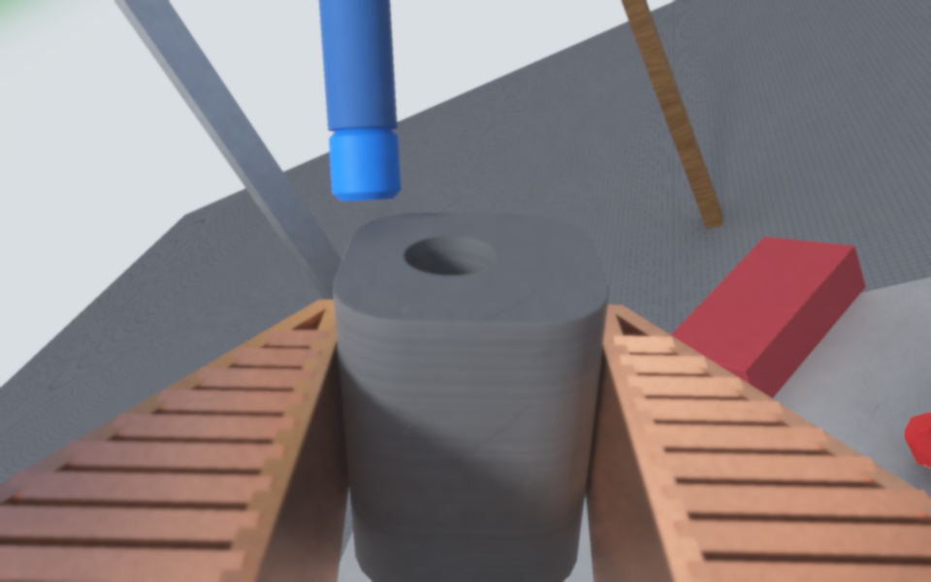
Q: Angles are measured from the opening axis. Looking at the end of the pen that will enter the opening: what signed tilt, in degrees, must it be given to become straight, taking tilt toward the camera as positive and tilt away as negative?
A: -19°
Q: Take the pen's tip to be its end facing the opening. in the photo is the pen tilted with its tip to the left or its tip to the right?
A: right
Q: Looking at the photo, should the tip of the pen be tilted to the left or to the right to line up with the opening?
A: To the left.
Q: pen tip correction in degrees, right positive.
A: -2
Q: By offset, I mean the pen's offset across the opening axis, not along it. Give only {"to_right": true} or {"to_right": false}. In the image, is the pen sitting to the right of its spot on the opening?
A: {"to_right": false}
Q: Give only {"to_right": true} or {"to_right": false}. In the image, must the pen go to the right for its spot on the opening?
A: {"to_right": true}
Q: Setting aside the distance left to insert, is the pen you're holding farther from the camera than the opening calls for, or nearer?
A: Farther
